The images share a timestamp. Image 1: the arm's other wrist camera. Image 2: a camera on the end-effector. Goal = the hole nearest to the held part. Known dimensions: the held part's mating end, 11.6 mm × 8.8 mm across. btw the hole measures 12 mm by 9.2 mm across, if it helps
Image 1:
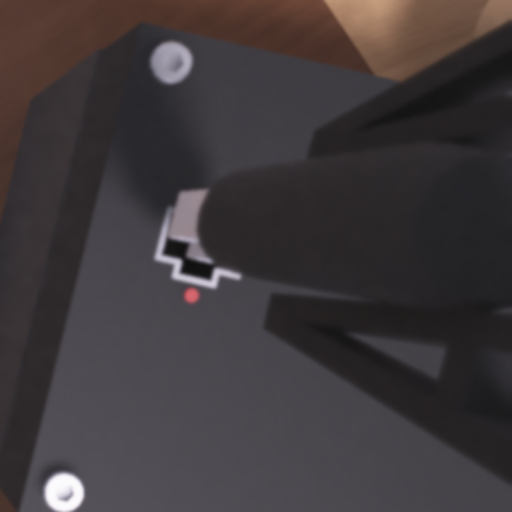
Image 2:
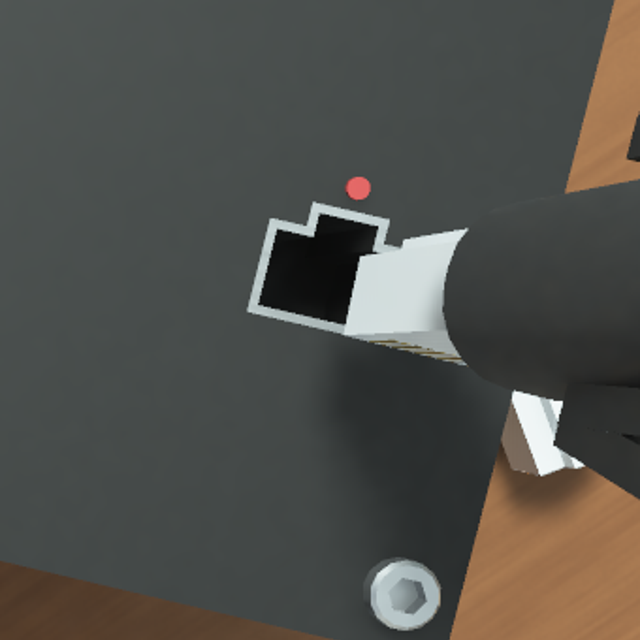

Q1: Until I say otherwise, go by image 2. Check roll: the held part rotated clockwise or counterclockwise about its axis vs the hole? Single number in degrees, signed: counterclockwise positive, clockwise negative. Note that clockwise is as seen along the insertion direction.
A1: 0.0
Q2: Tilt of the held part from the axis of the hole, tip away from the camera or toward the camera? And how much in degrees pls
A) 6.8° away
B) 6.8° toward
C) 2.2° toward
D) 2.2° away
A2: B
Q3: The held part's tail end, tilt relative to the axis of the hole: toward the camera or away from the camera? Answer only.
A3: Away
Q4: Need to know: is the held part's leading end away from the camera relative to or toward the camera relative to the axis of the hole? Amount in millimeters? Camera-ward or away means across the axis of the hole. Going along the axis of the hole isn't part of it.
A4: Away, 3 mm
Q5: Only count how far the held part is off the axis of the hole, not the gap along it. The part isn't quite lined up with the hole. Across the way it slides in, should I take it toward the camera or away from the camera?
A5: toward
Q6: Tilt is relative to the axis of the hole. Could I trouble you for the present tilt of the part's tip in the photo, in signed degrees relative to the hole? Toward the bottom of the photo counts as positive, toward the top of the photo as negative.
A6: +2.6°
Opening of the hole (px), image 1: x=203, y=242
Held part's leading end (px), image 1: x=214, y=223
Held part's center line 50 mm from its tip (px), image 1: x=468, y=229
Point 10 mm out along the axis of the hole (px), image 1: x=239, y=241
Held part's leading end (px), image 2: x=415, y=312
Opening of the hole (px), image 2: x=333, y=282
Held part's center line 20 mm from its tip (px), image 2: x=595, y=298
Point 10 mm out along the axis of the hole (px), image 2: x=384, y=279
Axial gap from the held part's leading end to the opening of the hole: 9 mm
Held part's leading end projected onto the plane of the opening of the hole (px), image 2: x=367, y=312
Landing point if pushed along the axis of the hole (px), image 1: x=184, y=225
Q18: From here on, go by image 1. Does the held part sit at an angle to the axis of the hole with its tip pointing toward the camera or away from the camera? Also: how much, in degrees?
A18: Away, 6.9°
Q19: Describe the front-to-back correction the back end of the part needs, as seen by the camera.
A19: Leaning away from the camera
